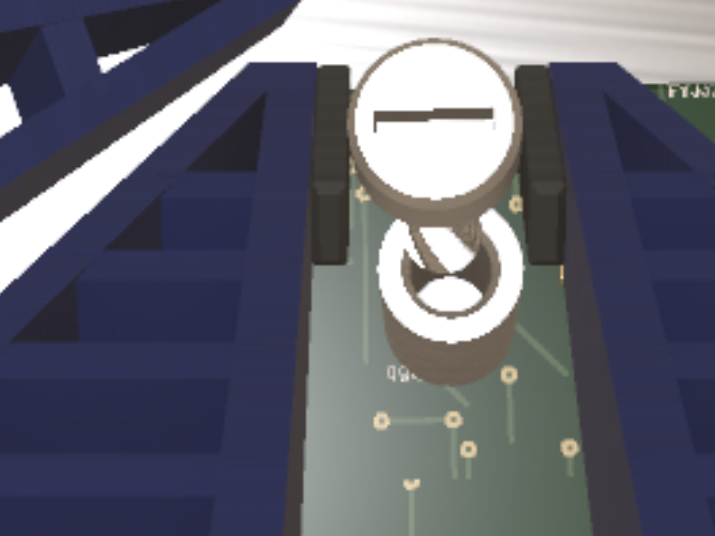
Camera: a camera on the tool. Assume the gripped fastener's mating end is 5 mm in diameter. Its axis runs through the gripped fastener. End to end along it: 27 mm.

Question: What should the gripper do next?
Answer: Shift the gripped fastener 0.9 mm toward the bottom of the picture. Then push it straight in.

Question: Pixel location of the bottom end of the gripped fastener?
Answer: [443, 236]

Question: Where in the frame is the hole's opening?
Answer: [450, 268]

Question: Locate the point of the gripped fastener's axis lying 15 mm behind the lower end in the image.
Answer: [438, 177]

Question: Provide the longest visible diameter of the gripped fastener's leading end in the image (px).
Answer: 75

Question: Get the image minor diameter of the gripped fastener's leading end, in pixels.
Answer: 74

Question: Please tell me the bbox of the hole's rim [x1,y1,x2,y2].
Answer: [409, 227, 491, 309]

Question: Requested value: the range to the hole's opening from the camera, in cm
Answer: 16.0 cm

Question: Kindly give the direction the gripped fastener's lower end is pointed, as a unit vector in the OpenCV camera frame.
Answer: [0.04, 0.44, 0.90]

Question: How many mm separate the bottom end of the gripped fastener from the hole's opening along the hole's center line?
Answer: Hard to tell from nearly end-on: about 0 to 13 mm. A side view would settle it.

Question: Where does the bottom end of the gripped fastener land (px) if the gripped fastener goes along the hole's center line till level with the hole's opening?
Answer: [443, 254]

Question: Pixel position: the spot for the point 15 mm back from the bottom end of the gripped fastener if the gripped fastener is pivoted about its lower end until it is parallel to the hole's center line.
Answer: [443, 177]
